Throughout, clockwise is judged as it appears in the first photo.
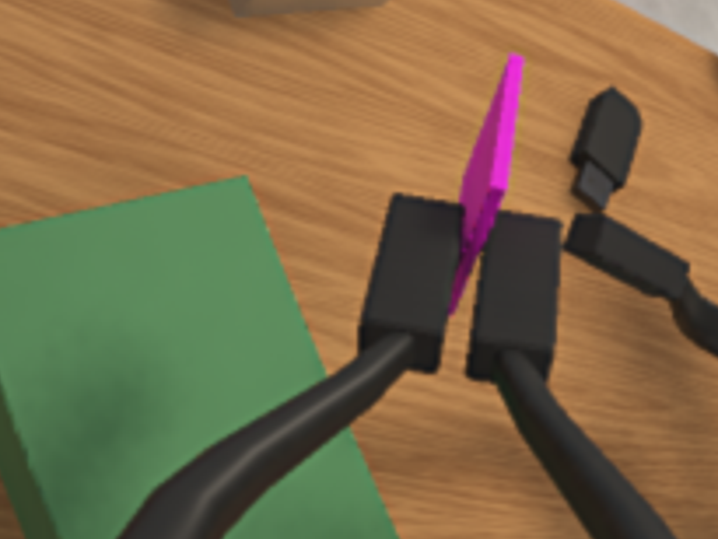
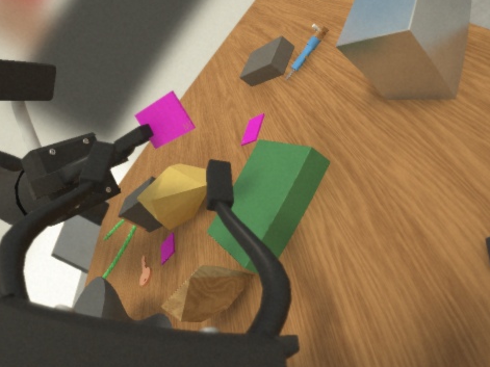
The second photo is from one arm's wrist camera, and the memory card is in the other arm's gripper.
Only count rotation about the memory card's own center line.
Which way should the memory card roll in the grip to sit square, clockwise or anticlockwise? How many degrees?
anticlockwise, 10°
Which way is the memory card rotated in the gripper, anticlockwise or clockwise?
clockwise
